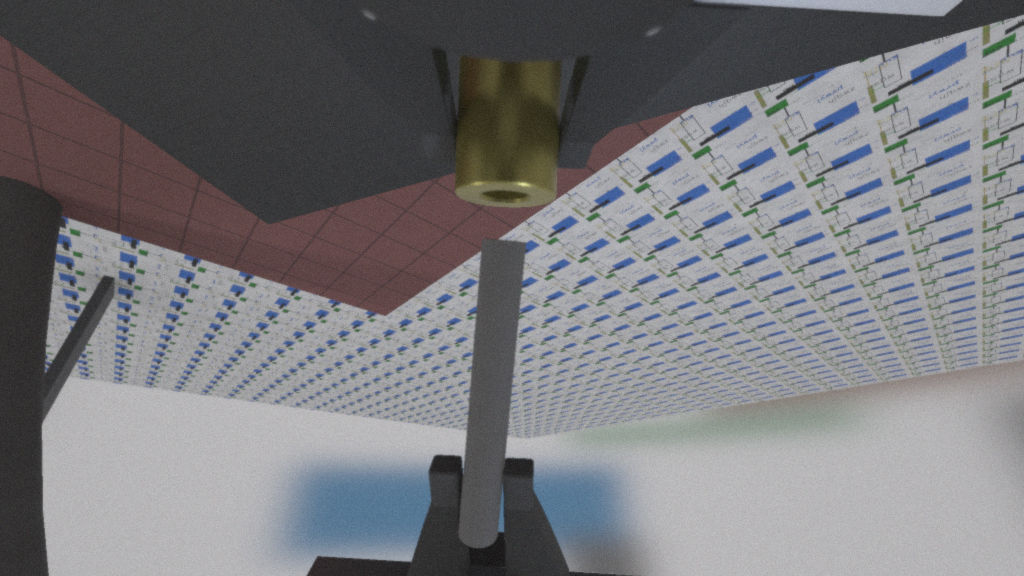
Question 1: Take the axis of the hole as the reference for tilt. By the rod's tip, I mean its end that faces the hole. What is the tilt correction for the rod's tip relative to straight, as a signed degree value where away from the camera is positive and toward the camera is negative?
+8.1°

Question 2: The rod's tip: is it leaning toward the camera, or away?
toward

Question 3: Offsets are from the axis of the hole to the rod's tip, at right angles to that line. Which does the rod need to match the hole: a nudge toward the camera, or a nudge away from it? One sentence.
It needs a nudge toward the camera.

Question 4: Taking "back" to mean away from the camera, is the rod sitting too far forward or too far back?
too far back

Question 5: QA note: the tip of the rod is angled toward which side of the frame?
Right
